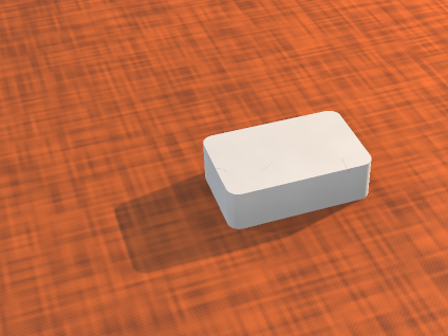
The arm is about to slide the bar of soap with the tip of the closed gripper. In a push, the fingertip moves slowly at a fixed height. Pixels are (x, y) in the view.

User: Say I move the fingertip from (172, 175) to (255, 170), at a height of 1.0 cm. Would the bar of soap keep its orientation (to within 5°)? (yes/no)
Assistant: yes
